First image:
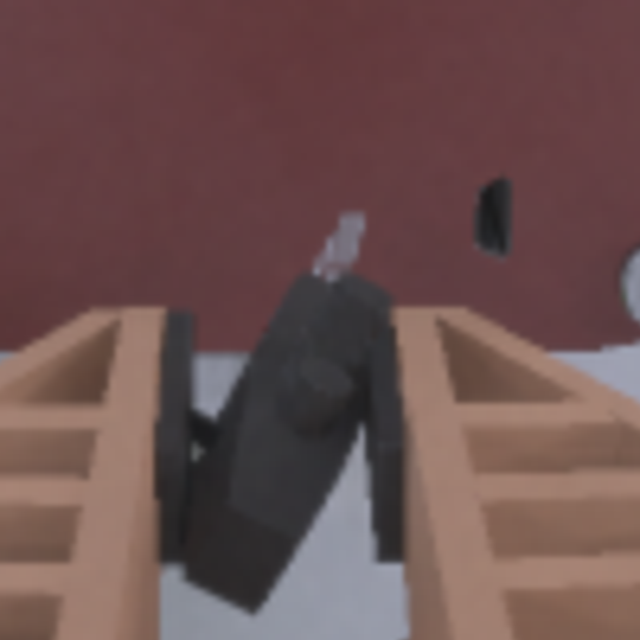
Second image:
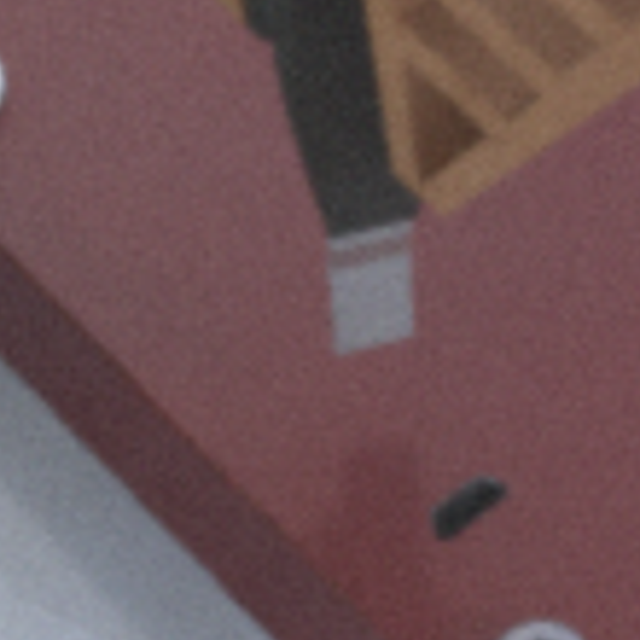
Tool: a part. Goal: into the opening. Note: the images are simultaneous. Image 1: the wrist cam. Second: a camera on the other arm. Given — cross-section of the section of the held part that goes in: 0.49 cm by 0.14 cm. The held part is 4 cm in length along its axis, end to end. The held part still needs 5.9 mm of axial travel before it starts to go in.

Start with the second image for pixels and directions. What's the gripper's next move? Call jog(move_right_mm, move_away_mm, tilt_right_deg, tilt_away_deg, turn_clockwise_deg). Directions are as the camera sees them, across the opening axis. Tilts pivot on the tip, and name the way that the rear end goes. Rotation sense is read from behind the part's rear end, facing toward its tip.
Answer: jog(7.4, -7.2, 7, -4, -27)
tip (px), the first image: (340, 241)
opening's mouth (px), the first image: (493, 218)
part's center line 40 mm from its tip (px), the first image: (242, 559)
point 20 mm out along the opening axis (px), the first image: (523, 340)
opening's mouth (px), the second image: (466, 505)
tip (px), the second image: (371, 337)
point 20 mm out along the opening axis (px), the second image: (502, 326)
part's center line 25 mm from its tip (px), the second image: (356, 40)
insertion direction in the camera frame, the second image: [0.00, 0.35, 0.94]
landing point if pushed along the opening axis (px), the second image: (365, 389)
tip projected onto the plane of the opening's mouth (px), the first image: (338, 208)
